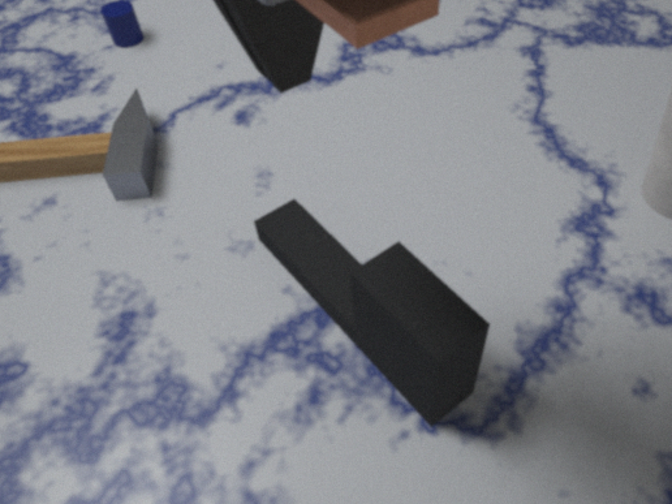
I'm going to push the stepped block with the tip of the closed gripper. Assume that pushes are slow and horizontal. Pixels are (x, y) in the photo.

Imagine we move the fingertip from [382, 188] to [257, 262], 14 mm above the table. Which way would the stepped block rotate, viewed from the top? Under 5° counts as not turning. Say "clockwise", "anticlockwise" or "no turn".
anticlockwise
